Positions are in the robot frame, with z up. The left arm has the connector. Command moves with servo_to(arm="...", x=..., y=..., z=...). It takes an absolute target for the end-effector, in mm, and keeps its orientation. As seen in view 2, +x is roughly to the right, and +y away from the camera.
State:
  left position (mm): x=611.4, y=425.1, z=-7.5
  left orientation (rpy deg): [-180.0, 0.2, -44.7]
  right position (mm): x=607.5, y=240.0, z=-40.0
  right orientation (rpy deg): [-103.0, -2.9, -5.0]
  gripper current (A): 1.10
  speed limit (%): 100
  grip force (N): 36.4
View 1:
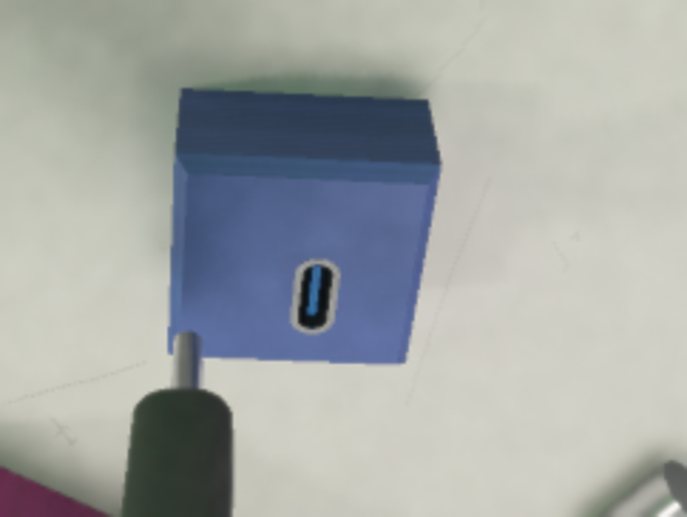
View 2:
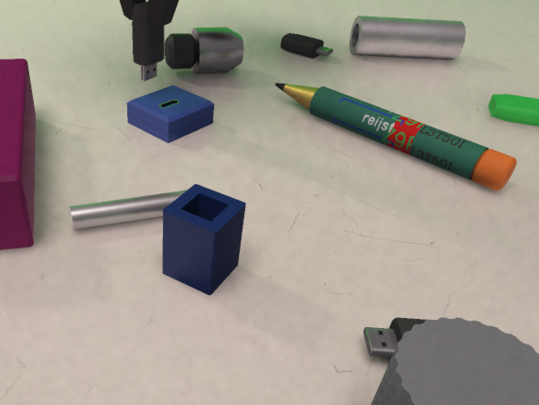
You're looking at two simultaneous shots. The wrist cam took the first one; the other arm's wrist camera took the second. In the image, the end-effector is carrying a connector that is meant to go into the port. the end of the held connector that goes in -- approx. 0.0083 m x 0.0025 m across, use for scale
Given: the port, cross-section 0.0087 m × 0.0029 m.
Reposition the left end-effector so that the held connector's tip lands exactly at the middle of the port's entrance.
servo_to(arm="left", x=619.2, y=416.8, z=-14.6)

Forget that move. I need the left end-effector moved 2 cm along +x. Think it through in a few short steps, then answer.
Now at x=611.4, y=425.1, z=-7.5
Move by x=20.0, y=0.0, z=0.0
x: 611.4 + 20.0 = 631.4
y: 425.1 + 0.0 = 425.1
z: -7.5 + 0.0 = -7.5
Answer: servo_to(arm="left", x=631.4, y=425.1, z=-7.5)

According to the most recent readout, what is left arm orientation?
[-180.0, 0.2, -44.7]
